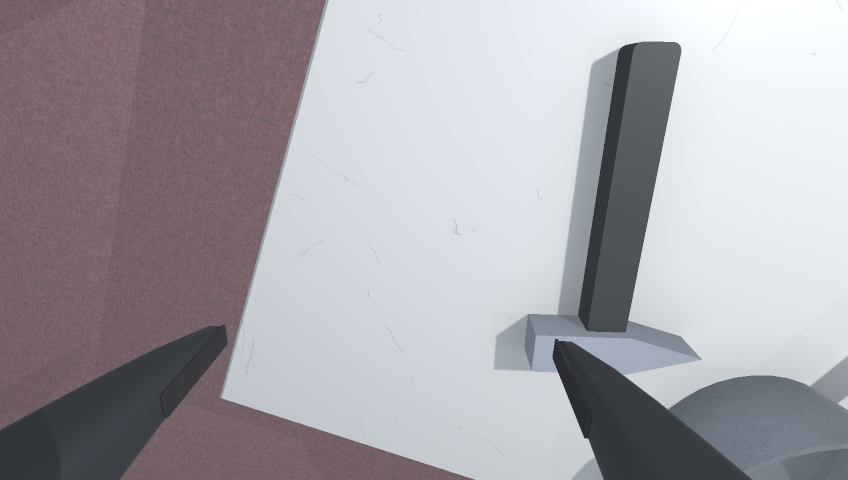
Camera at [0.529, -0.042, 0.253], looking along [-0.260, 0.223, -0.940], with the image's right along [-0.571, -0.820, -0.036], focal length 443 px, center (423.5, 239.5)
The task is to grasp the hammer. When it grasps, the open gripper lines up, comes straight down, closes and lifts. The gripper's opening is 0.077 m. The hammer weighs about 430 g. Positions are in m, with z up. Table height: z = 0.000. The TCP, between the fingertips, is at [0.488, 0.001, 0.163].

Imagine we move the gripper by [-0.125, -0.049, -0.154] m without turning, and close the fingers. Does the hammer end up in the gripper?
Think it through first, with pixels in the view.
Open fingertips: [539, 308] and [666, 313]
Their height above the table: 0.009 m
Way in: clear.
The fingers overlap it by 0.010 m from their tips.
Width at the pads: 0.022 m
Once gripped, the pads press on it head-on.
Weight: about 430 g
Center of mass: [596, 331], 0.013 m horizontally from the middle of where it's gripped
The pads can hold that.
Answer: Yes.
